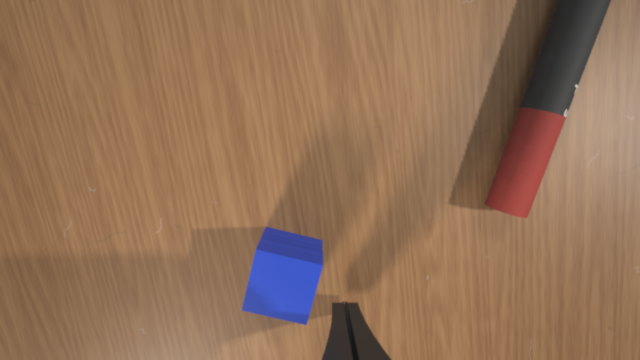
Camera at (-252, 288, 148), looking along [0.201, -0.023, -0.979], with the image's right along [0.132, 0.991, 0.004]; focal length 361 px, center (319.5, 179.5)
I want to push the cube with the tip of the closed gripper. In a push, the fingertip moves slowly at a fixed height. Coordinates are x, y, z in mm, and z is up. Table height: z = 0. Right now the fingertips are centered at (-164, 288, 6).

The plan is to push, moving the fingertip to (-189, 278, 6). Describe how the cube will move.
It slides, and turns counterclockwise by about 15° (seen from above).
